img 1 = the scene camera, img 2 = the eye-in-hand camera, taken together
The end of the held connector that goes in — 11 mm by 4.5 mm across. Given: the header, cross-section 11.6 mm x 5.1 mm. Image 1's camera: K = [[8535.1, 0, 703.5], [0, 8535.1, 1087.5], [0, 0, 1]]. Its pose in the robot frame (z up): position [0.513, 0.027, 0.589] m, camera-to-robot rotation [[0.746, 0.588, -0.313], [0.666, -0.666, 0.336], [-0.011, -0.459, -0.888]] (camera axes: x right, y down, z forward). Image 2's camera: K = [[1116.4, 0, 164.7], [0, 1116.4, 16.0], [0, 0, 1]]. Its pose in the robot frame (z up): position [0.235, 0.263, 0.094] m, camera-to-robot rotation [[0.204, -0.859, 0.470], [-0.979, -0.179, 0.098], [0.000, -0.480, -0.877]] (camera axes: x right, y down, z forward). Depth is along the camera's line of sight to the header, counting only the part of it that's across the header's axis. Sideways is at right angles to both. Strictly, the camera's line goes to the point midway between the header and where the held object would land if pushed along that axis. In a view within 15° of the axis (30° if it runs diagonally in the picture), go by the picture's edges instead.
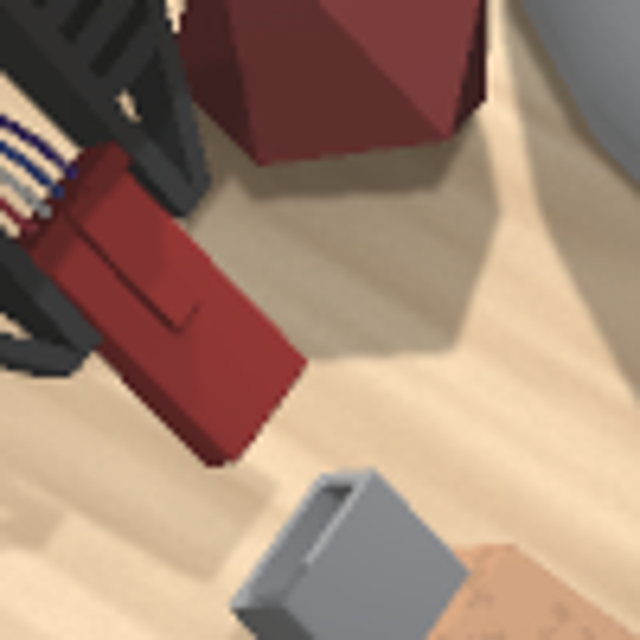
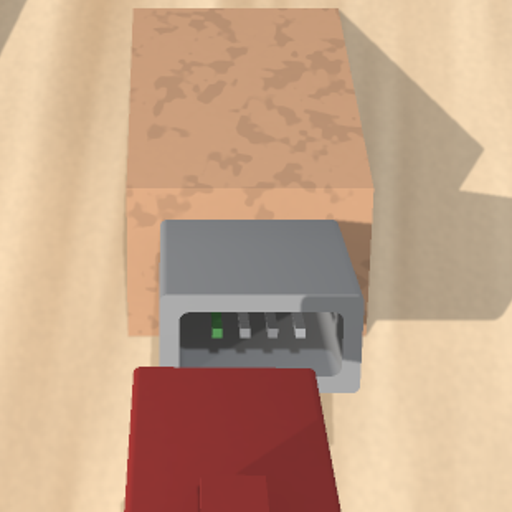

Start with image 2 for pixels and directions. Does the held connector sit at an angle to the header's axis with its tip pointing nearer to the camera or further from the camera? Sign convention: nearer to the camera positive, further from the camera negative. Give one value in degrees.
3
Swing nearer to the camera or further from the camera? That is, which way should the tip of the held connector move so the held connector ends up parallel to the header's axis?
further
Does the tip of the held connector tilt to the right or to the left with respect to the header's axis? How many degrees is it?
1° right
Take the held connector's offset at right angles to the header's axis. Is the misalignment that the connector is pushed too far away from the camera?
No
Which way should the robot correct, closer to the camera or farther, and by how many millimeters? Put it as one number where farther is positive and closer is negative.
+3.3 mm
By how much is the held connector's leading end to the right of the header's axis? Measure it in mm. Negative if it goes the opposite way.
-2.8
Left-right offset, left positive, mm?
2.8 mm
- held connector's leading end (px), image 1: (259, 416)
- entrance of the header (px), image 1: (301, 538)
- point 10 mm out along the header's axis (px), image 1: (220, 453)
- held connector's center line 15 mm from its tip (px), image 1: (132, 284)
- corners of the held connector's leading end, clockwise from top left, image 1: (281, 368), (312, 362), (237, 465), (206, 471)
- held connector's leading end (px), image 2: (223, 395)
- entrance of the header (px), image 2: (260, 344)
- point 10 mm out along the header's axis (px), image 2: (274, 432)
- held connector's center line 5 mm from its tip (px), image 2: (226, 451)
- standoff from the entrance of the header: 10.5 mm
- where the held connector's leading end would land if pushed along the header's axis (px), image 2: (216, 308)
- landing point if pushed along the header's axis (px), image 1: (344, 506)
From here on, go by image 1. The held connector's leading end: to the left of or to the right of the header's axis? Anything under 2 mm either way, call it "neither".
right
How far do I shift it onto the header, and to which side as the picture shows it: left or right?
4.2 mm to the left
